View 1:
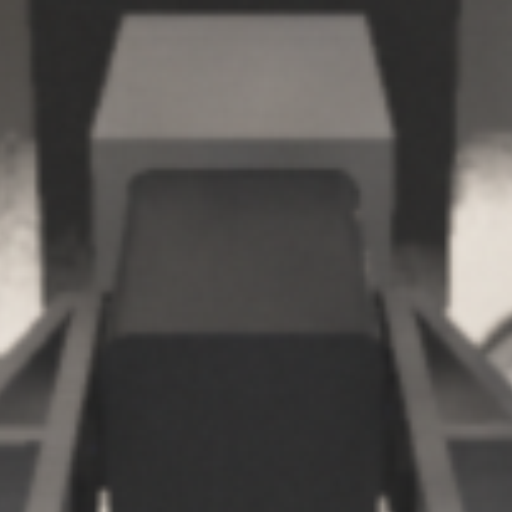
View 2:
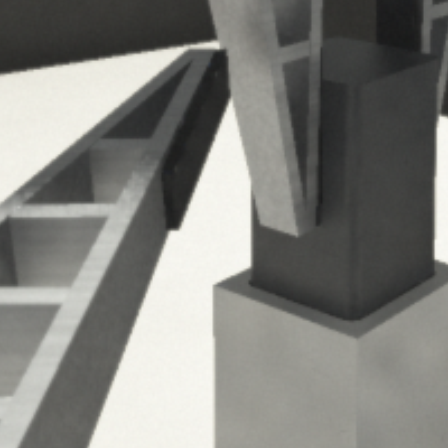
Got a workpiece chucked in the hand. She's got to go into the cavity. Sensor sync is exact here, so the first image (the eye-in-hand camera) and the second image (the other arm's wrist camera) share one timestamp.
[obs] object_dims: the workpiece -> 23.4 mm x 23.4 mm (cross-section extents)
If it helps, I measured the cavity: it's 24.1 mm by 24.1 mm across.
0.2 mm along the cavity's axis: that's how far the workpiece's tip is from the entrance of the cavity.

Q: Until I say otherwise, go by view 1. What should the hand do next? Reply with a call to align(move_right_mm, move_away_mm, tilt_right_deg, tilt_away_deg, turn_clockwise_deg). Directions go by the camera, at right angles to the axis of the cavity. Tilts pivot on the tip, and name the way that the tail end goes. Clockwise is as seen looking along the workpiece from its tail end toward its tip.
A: align(0.0, 0.0, 0, 0, 0)
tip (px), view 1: (242, 279)
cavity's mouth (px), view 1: (243, 278)
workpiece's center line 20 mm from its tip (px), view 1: (243, 365)
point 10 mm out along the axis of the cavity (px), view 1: (242, 319)
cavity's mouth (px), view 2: (343, 277)
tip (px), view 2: (343, 275)
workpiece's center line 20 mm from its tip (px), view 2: (344, 163)
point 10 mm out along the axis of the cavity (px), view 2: (344, 221)
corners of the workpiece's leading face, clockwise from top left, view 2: (245, 282), (335, 236), (439, 269), (354, 321)
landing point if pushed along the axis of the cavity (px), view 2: (343, 277)
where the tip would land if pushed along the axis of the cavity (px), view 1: (242, 278)
